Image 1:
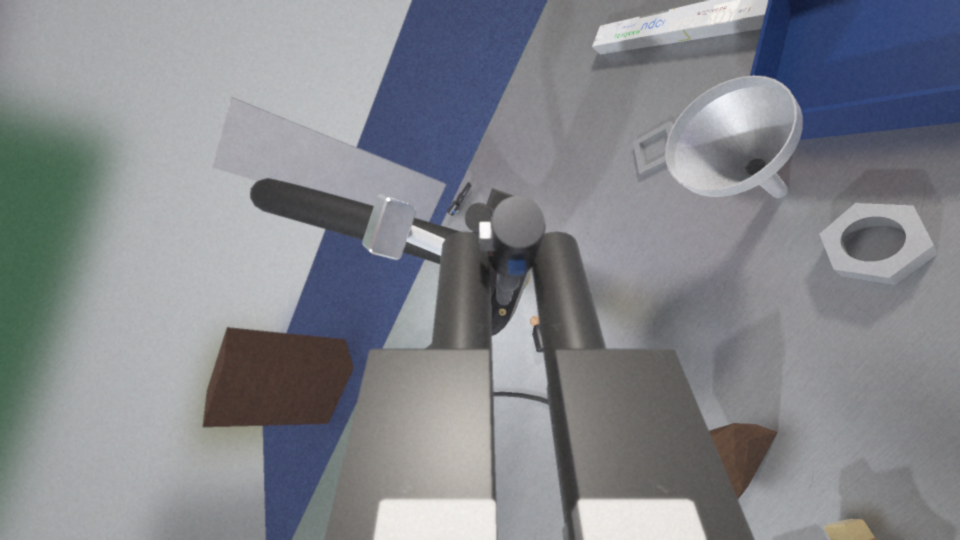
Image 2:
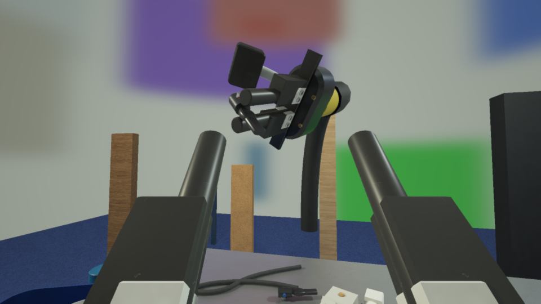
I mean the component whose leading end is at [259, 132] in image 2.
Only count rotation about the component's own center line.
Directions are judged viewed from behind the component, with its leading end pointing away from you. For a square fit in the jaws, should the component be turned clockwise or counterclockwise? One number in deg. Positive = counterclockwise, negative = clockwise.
-1
